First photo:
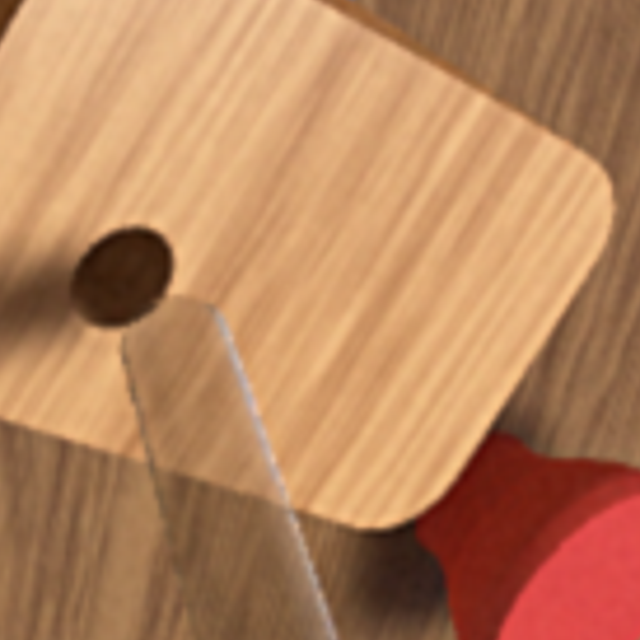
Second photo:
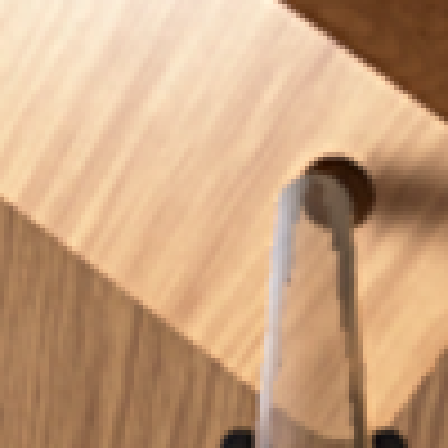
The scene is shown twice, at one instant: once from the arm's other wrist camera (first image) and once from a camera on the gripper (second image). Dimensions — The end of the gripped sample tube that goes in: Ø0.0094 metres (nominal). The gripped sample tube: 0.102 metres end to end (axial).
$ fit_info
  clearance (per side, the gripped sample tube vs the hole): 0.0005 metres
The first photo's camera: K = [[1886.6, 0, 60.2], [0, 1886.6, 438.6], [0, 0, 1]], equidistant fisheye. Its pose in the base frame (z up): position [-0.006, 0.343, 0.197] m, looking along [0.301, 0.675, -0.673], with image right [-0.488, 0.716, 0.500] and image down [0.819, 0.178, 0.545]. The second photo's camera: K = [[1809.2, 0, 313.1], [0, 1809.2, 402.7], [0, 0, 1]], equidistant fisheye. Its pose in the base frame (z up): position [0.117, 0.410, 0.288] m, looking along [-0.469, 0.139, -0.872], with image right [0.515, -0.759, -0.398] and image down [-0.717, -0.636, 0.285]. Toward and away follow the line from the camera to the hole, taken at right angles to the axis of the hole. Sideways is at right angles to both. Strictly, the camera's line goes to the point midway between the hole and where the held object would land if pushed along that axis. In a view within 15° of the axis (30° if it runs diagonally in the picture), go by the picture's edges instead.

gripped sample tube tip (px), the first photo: (173, 338)
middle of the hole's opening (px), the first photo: (123, 278)
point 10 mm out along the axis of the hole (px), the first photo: (176, 332)
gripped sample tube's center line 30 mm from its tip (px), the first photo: (240, 561)
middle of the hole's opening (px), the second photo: (336, 193)
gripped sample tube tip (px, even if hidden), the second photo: (313, 208)
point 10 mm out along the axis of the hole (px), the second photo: (311, 213)
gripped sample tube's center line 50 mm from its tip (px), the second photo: (313, 347)
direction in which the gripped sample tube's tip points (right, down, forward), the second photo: [0.00, -0.37, 0.93]
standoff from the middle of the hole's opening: 0.0098 m
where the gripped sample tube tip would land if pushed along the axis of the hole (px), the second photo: (338, 189)
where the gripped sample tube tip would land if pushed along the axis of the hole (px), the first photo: (121, 284)

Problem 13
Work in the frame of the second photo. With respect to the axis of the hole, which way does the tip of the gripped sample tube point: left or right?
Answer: left

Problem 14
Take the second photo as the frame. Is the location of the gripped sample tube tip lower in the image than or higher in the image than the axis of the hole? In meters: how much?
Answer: higher, 0.0006 m

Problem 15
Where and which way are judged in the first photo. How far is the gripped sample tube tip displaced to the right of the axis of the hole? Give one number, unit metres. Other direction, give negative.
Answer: -0.0005
